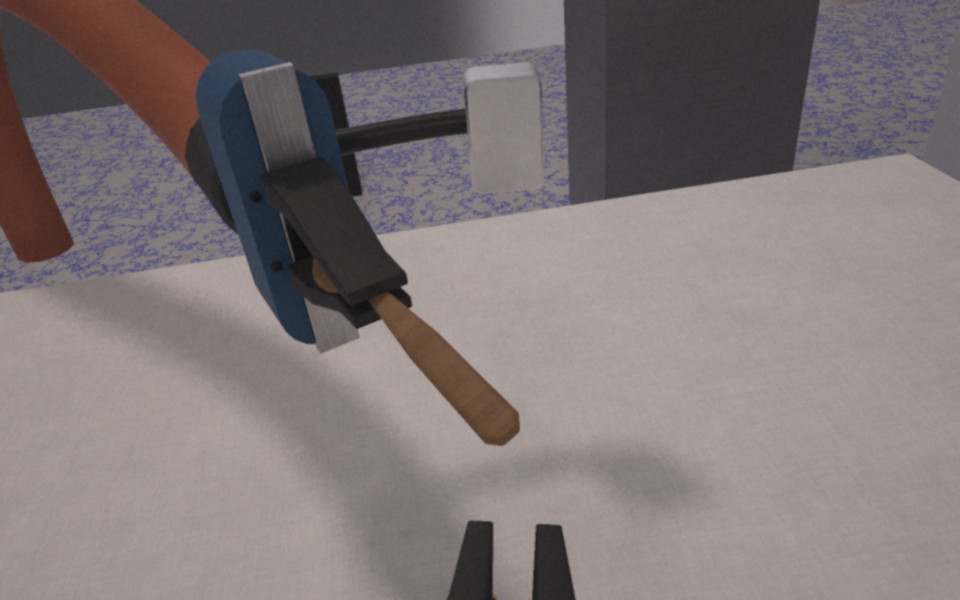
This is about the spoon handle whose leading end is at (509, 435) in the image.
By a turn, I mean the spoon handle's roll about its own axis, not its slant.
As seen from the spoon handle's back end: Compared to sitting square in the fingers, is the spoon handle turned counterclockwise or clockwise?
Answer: clockwise

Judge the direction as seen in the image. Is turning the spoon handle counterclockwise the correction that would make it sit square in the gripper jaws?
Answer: no

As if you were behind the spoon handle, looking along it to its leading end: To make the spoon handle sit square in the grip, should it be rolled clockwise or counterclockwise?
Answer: counterclockwise

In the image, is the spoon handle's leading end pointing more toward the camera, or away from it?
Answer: toward
